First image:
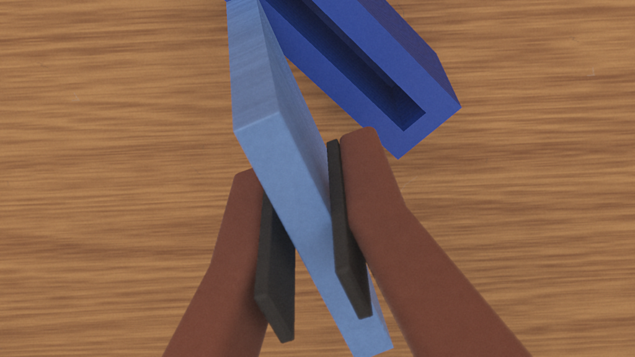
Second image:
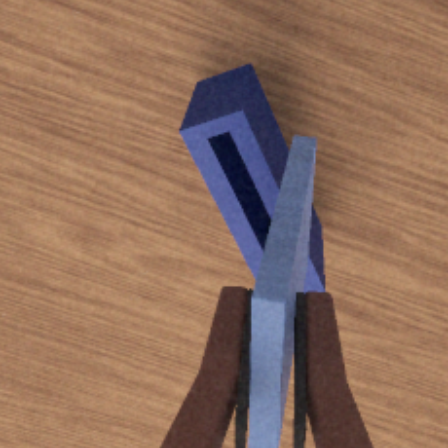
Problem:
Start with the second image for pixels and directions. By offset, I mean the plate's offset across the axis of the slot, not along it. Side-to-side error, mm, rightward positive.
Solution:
16.4 mm
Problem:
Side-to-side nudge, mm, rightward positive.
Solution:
-16.4 mm
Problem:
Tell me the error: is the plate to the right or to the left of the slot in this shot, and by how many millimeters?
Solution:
To the right, 16.4 millimeters
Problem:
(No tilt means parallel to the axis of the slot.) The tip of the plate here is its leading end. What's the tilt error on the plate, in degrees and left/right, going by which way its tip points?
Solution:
7° right
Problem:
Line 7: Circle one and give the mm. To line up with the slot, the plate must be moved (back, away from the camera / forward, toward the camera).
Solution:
Back, away from the camera, 1.0 mm
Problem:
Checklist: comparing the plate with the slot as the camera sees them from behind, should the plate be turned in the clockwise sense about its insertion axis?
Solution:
No
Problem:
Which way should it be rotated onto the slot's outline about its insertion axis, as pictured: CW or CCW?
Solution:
CCW
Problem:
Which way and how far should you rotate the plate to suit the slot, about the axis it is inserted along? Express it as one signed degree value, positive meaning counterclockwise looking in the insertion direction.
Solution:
+23°
